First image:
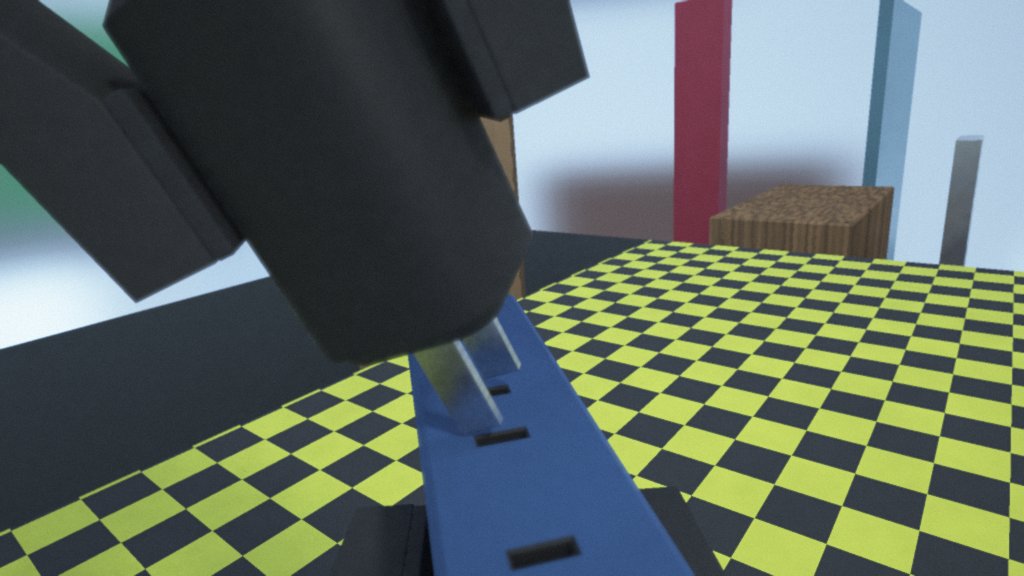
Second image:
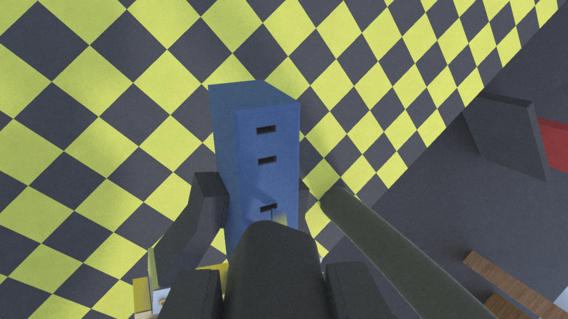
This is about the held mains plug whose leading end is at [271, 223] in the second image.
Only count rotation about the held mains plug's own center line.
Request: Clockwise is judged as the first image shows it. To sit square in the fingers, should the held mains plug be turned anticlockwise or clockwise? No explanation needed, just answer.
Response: anticlockwise
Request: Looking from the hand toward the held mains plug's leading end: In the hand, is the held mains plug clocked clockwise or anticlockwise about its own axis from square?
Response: clockwise
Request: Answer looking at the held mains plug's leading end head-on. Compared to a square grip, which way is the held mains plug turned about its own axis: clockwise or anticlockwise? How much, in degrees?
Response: 26.7° anticlockwise
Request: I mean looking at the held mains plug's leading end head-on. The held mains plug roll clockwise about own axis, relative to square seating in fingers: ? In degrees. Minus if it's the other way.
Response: -26.7
